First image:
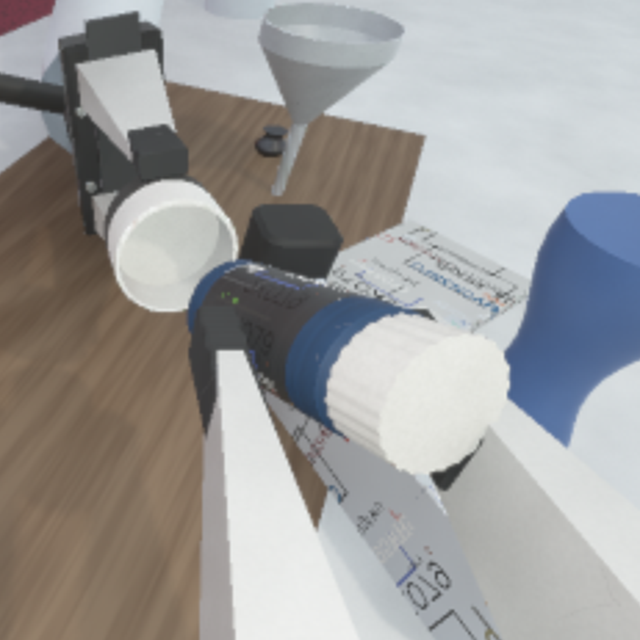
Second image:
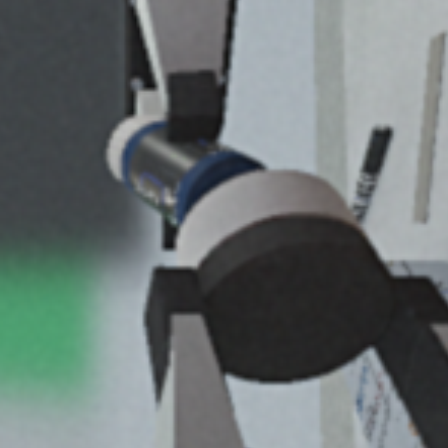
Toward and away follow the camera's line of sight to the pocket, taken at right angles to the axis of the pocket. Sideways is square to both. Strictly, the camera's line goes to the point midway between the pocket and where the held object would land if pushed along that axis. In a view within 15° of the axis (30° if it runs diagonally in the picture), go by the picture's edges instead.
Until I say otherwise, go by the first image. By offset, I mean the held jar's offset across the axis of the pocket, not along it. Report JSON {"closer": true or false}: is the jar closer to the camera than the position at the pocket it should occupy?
{"closer": false}
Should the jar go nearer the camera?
Yes
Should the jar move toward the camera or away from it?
toward
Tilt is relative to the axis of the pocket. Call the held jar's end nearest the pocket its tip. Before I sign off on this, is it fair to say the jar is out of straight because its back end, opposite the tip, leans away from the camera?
No
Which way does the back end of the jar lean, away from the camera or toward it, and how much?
Toward the camera, 7.2 degrees.
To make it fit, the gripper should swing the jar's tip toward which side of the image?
Right
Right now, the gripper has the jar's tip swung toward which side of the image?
Left
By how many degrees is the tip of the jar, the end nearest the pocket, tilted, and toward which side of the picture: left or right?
18.3° to the left
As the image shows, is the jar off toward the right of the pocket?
Yes
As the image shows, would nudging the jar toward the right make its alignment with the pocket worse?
Yes
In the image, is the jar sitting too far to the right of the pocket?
Yes
